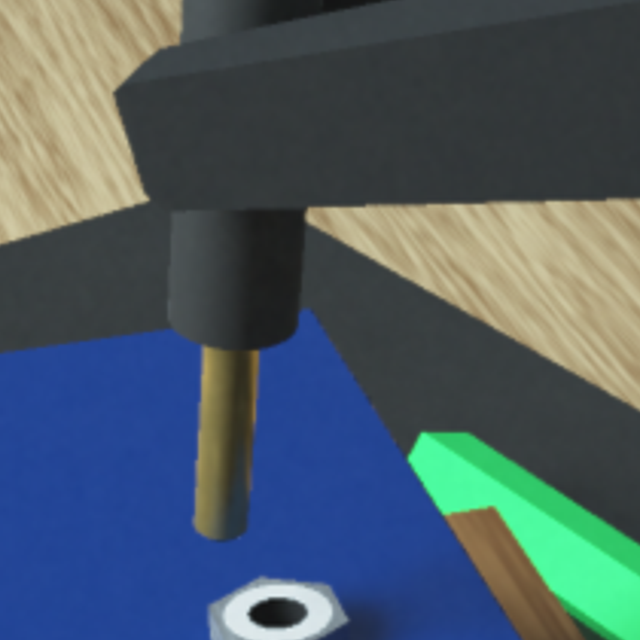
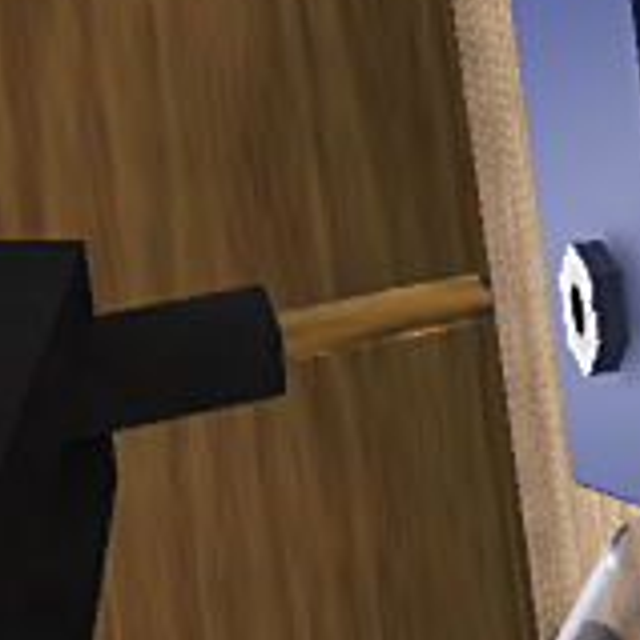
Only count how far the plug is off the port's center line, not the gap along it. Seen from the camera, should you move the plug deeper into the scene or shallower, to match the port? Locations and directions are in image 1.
Shallower
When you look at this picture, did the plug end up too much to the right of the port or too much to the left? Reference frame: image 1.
left
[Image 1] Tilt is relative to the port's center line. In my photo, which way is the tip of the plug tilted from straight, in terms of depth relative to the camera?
Away from the camera
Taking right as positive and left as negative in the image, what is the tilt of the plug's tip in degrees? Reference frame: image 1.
-5.8°
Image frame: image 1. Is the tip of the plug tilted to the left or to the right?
The tip is tilted to the left.
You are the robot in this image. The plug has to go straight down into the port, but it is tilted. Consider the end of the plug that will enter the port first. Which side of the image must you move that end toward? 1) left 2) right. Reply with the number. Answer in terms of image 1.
2
